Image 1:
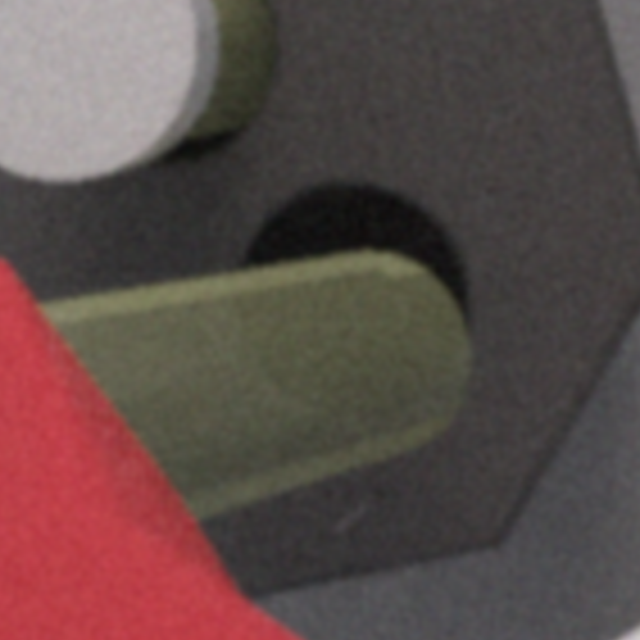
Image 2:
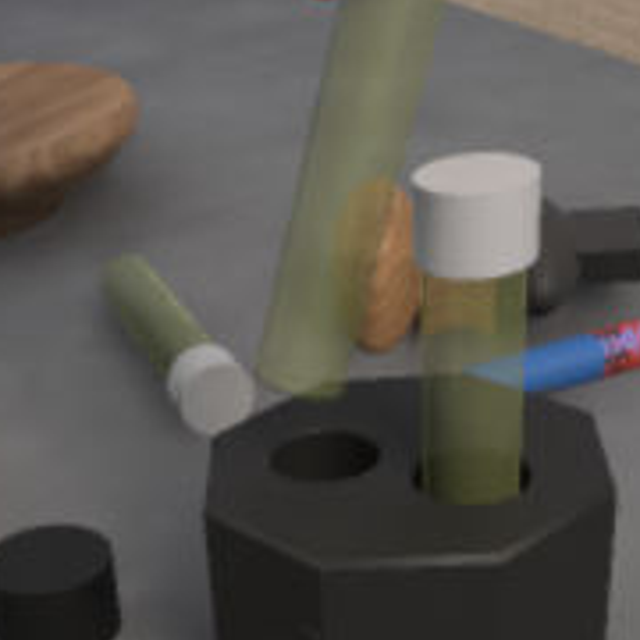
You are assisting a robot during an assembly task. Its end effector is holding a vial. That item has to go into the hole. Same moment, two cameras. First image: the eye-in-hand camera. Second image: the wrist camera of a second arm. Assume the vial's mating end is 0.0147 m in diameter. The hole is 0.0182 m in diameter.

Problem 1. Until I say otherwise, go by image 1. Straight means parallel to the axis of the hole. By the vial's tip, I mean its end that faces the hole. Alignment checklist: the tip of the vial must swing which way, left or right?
left
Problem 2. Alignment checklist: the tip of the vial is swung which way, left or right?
right
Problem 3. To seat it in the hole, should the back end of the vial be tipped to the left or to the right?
right
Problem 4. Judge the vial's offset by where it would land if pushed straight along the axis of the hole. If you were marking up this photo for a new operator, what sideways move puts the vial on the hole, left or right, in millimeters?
Left, 3.0 mm
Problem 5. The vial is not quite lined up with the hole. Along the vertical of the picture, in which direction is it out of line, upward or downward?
Downward
